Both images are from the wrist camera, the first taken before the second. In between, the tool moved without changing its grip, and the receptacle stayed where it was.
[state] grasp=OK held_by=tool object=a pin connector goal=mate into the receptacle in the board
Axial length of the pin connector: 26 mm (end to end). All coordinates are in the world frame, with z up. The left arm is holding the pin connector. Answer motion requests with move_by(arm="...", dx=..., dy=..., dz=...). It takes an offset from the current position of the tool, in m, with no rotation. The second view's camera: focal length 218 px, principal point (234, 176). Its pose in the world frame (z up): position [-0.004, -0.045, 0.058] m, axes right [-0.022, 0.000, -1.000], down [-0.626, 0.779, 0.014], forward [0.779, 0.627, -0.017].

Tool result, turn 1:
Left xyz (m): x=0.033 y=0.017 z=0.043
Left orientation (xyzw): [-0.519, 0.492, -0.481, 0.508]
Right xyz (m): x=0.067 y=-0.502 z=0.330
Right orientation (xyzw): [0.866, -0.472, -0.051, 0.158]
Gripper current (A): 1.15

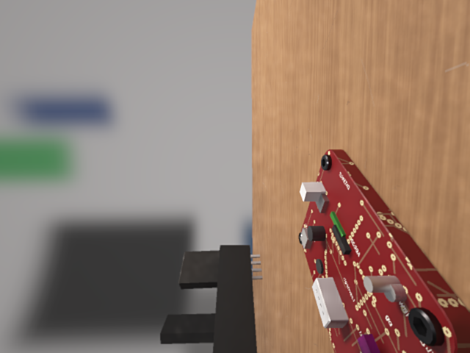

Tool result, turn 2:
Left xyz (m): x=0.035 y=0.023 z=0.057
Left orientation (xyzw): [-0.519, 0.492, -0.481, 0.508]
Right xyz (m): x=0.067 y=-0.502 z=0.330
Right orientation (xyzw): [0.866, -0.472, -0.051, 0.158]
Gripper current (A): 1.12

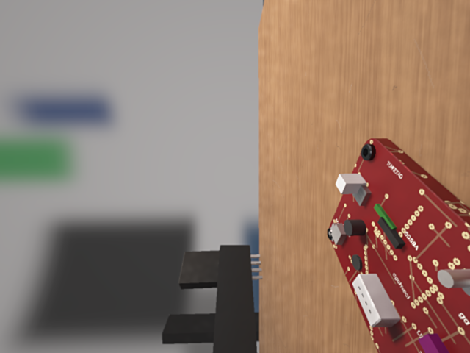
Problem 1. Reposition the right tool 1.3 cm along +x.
move_by(arm="right", dx=0.013, dy=0.000, dz=0.000)
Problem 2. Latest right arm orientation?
[0.866, -0.472, -0.051, 0.158]
